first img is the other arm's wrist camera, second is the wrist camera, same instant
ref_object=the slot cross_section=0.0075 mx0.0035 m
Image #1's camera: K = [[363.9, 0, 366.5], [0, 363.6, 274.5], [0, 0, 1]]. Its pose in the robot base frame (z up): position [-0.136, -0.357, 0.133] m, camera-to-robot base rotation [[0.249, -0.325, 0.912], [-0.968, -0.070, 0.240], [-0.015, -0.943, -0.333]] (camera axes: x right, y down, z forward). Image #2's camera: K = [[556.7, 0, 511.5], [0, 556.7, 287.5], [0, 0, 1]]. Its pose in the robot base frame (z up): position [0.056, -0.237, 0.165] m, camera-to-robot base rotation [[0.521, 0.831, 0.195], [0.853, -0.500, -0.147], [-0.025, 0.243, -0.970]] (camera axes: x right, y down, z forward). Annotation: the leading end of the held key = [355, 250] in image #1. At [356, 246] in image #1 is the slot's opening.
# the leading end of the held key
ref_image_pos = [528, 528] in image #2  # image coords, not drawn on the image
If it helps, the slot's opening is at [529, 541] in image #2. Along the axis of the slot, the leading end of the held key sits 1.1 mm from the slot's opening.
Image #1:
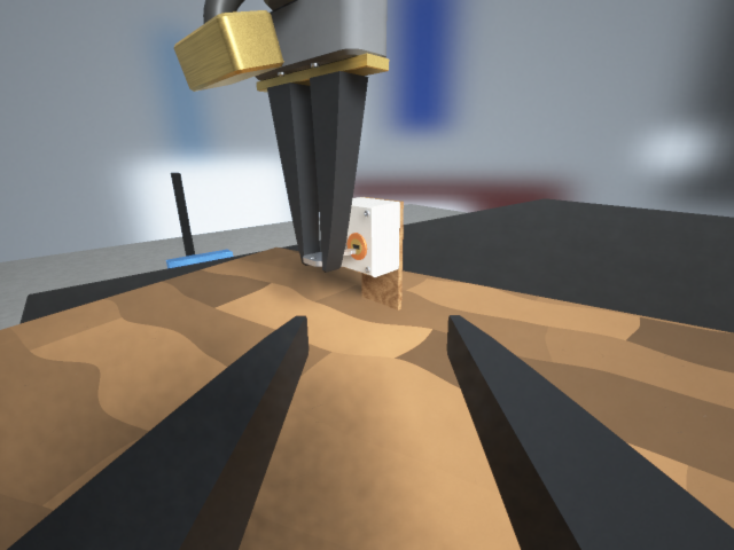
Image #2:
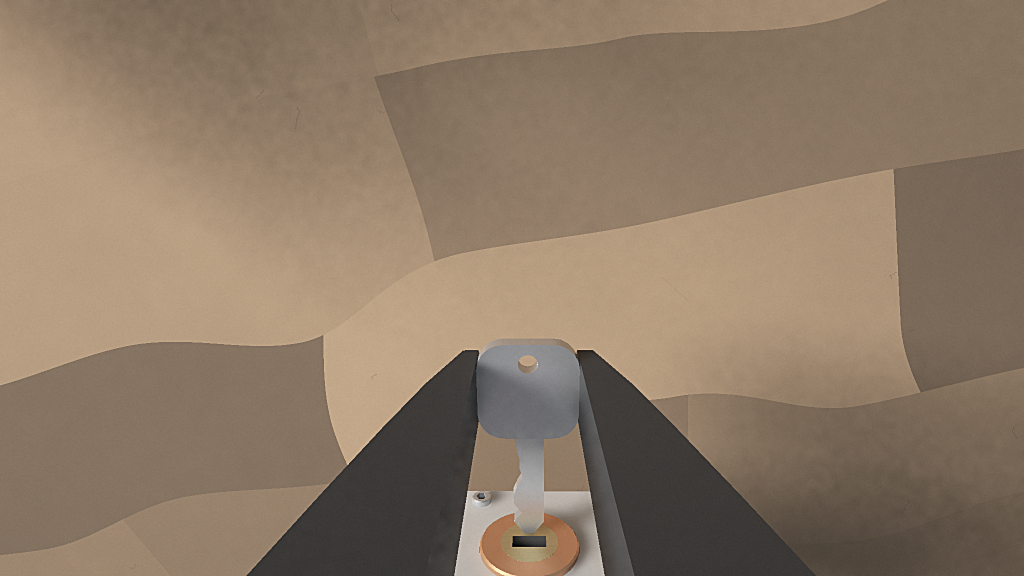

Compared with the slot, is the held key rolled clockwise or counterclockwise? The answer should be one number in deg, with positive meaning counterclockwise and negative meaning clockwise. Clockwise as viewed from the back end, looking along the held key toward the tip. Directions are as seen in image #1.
0
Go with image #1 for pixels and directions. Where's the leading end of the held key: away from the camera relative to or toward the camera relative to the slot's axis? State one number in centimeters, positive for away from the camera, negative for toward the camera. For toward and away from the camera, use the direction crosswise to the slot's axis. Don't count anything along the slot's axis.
0.09
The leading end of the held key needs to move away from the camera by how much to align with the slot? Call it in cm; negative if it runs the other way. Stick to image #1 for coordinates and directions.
-0.09
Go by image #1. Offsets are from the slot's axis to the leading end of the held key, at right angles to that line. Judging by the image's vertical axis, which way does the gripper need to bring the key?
Up
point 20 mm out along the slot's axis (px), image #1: [336, 251]
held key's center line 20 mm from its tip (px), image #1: [335, 255]
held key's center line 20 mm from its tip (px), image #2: [528, 449]
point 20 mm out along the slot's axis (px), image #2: [528, 459]
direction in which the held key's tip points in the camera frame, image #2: [0.01, 0.96, 0.26]
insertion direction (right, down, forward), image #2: [0.01, 0.97, 0.24]
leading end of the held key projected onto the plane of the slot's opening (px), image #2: [528, 533]
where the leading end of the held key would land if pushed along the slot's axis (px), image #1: [356, 250]
